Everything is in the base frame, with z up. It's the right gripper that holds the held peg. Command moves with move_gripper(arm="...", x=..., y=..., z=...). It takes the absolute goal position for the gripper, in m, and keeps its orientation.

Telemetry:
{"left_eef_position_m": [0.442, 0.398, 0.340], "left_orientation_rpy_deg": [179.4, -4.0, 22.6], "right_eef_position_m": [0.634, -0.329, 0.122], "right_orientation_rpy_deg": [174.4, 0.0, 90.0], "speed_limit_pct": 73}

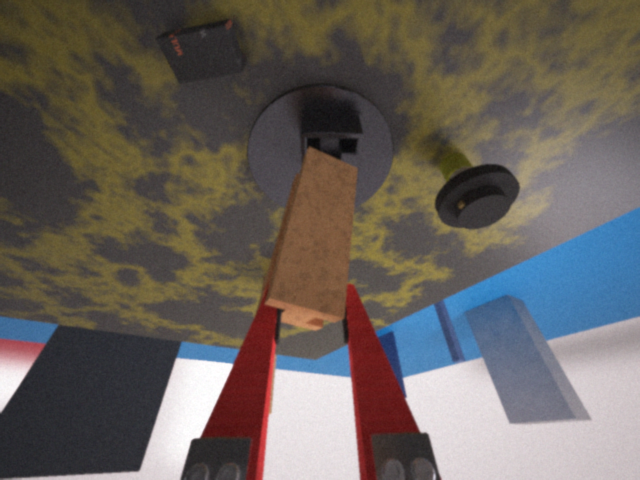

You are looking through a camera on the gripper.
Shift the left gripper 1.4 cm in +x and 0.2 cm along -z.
move_gripper(arm="left", x=0.456, y=0.398, z=0.338)
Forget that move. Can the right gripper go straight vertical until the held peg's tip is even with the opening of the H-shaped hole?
move_gripper(arm="right", x=0.634, y=-0.329, z=0.107)
